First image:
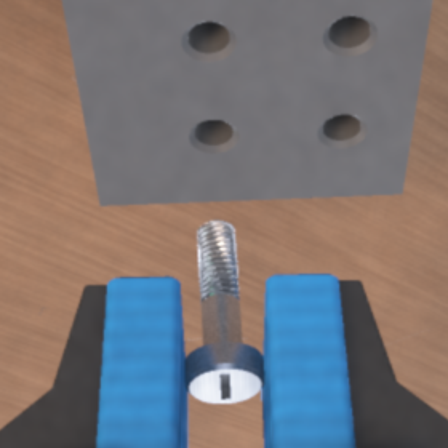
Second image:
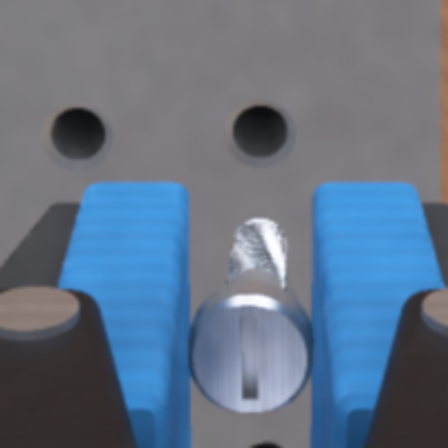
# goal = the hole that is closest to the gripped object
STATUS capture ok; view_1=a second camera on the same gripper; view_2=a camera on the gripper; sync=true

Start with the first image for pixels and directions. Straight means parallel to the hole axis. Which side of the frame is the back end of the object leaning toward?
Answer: Right
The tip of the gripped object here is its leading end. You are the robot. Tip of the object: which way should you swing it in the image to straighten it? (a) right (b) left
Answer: a
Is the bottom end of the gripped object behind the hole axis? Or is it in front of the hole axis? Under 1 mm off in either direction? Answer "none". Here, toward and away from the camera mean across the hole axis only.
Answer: In front
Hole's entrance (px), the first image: (213,136)
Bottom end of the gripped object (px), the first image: (215,230)
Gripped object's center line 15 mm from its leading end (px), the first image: (223,357)
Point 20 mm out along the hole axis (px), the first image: (218,279)
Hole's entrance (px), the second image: (260,134)
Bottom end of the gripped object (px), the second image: (259,244)
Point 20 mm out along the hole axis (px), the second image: (258,231)
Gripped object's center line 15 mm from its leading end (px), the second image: (251,336)
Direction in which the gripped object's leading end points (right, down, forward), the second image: [0.04, -0.14, 0.99]
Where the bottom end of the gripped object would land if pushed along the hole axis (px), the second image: (261,166)
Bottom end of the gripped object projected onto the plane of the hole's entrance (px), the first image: (212,120)
